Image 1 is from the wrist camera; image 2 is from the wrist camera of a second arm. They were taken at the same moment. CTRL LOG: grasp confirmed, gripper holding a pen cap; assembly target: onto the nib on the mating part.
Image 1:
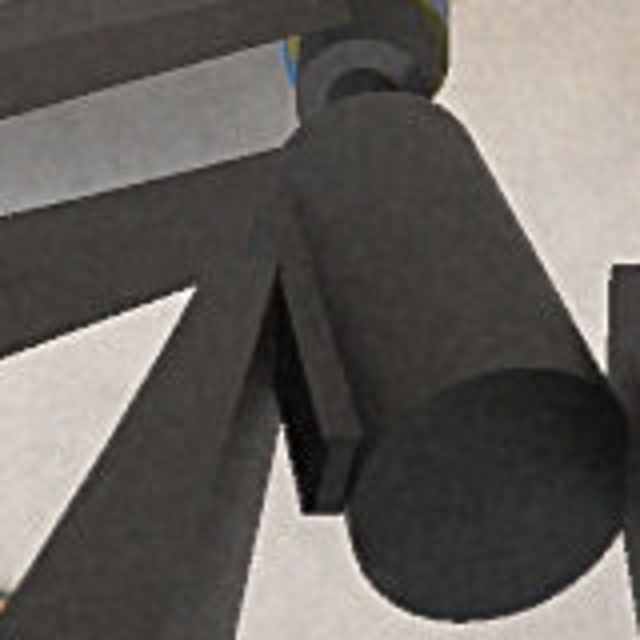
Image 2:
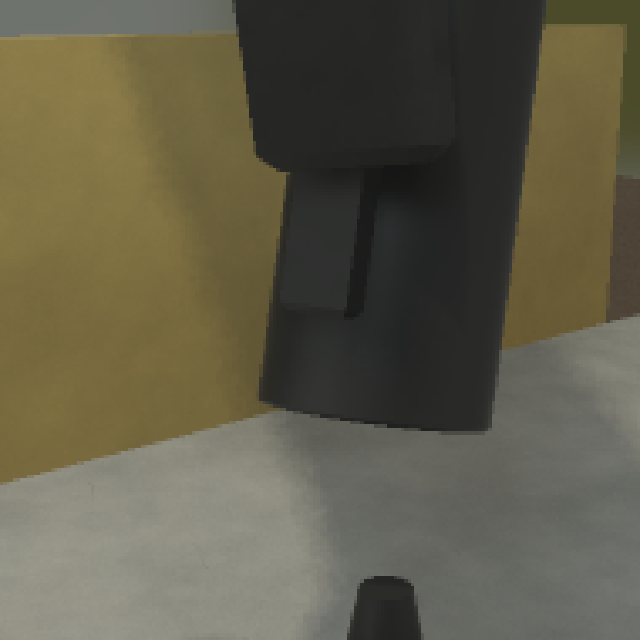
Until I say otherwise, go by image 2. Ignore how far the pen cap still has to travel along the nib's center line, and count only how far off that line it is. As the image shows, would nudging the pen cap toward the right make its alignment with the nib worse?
No
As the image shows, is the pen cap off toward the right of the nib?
No
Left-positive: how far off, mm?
1 mm
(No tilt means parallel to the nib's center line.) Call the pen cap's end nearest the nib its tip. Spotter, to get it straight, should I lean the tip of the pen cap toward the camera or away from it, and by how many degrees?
Away from the camera, 13°
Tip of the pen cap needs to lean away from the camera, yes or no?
Yes
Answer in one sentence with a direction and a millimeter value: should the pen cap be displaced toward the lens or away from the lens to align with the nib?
It should be displaced 2 mm toward the lens.
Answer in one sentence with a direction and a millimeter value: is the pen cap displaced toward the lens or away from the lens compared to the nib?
It is displaced 2 mm away from the lens.
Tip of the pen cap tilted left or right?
Left
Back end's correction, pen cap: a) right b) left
b
